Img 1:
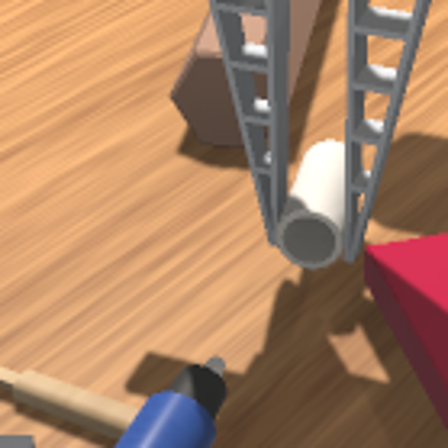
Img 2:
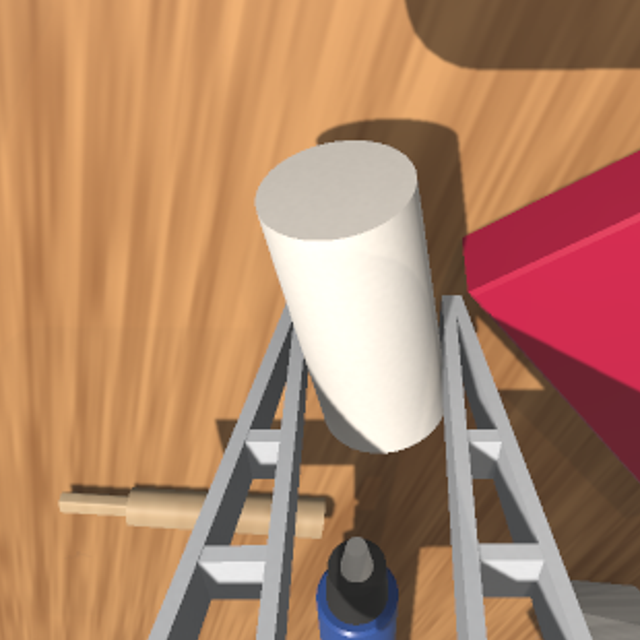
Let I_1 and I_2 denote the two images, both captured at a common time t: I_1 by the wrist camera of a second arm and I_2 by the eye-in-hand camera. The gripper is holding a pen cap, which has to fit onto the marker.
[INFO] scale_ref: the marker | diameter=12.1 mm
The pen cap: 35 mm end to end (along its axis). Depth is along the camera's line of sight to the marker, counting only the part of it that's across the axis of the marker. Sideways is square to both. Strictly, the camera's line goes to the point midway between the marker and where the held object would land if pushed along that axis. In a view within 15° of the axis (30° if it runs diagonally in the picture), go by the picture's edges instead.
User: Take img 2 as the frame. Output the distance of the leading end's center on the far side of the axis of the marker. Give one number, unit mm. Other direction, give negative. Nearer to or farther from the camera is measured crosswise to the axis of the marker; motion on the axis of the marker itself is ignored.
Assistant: -3
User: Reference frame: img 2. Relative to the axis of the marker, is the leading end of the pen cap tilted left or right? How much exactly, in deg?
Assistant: Right, 9 deg
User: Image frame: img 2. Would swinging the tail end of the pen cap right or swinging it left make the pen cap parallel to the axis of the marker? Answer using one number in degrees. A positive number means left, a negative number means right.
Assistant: -9
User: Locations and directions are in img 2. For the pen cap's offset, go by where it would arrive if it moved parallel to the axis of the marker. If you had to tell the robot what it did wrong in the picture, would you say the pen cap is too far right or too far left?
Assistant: I'd say it's too far right.
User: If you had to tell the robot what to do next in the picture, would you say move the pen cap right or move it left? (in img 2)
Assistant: I'd say move it left.
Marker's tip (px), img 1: (217, 362)
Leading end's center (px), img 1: (309, 240)
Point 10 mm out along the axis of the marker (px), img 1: (235, 335)
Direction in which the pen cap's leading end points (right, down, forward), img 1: [-0.14, 0.62, -0.77]
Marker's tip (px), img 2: (356, 546)
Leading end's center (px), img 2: (385, 400)
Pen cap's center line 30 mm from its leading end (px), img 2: (344, 226)
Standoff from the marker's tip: 47 mm
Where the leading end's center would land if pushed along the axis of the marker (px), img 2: (380, 560)
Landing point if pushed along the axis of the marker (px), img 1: (236, 357)
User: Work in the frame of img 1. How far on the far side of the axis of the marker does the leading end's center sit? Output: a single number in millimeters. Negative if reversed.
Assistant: -4
